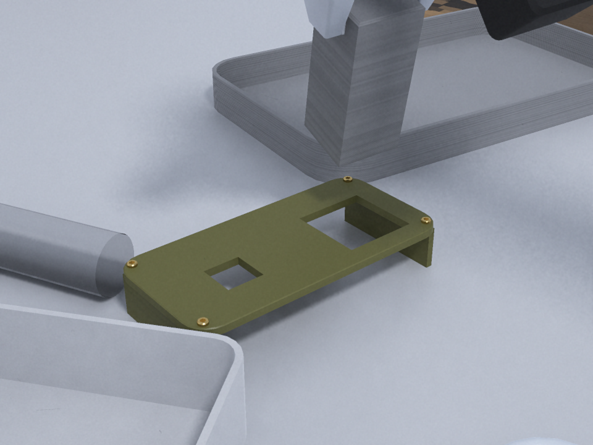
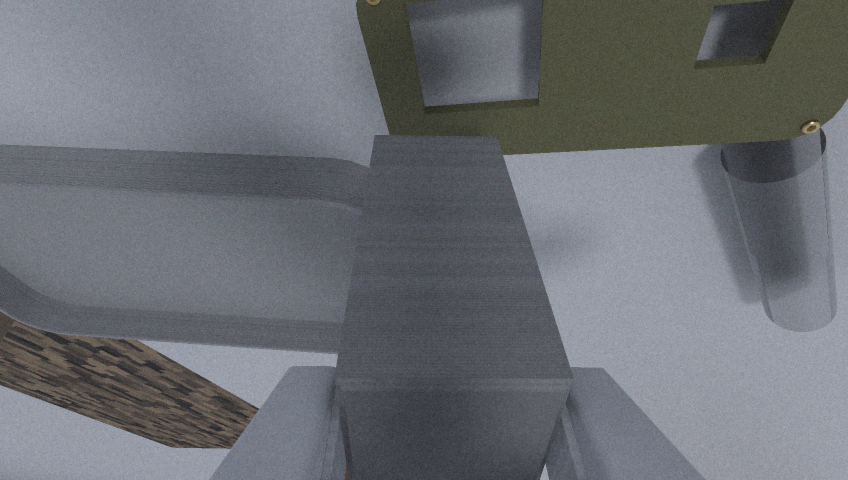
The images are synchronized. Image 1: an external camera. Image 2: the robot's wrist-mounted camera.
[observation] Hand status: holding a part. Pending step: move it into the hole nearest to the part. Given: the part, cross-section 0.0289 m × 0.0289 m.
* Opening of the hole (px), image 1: (354, 221)
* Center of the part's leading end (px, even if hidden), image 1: (350, 137)
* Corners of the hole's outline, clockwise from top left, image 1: (299, 218), (356, 195), (409, 223), (351, 250)
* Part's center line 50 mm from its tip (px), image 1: (364, 40)
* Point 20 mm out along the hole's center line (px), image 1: (355, 178)
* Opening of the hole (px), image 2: (476, 59)
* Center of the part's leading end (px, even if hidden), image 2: (433, 186)
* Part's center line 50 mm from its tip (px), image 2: (442, 334)
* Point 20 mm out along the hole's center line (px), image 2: (474, 108)
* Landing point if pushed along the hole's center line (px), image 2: (441, 111)
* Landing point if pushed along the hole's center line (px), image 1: (348, 199)

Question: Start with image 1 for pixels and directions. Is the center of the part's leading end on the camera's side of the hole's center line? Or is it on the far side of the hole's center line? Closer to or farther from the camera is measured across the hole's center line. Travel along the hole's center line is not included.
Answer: Far side

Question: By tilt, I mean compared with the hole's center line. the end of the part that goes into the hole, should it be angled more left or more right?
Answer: right

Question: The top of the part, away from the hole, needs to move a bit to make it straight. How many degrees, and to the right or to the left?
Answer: 5° to the left

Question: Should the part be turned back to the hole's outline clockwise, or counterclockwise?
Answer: counterclockwise

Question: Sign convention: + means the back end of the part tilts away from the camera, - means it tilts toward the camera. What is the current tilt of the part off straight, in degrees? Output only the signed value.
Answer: -17

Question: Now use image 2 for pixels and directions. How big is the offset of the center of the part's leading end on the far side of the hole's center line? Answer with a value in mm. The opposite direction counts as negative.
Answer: 17.7

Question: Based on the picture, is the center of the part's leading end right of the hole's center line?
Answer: No

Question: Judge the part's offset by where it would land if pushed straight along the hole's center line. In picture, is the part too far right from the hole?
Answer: No
